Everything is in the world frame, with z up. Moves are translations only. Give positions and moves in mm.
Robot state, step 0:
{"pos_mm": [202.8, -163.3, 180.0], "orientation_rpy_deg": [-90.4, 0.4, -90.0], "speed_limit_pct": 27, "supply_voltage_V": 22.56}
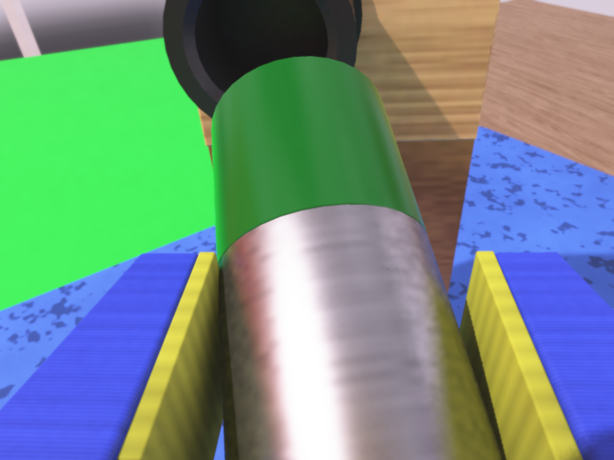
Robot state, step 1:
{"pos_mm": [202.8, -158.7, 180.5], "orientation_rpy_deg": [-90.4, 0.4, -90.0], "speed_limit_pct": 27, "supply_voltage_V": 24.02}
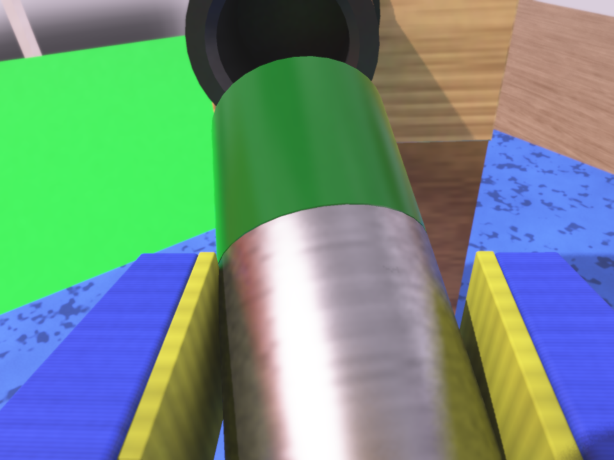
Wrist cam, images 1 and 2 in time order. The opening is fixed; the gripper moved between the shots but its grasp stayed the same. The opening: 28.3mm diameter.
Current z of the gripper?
180.5
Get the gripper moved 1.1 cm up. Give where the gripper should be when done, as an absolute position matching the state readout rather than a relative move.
[202.8, -158.7, 191.5]
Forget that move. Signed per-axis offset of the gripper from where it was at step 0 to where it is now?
[0.0, 4.6, 0.5]
